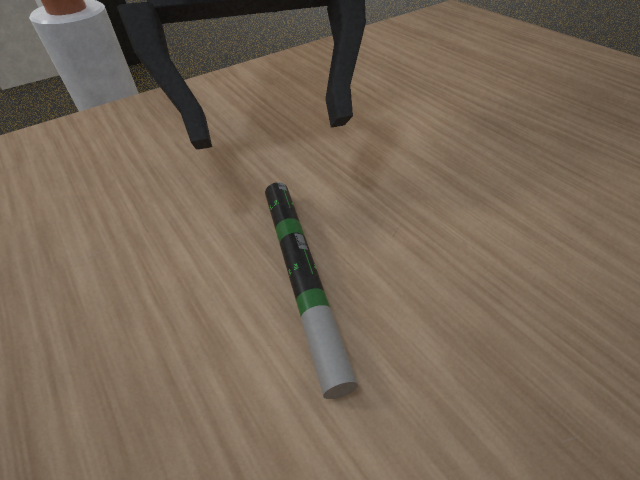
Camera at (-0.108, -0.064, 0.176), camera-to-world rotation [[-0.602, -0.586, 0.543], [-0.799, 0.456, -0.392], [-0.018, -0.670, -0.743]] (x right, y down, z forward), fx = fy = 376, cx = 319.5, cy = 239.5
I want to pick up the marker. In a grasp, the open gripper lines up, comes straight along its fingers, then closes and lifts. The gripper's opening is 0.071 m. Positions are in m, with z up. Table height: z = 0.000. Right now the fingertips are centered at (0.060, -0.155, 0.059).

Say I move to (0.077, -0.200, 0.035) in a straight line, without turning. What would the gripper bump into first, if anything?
Nothing
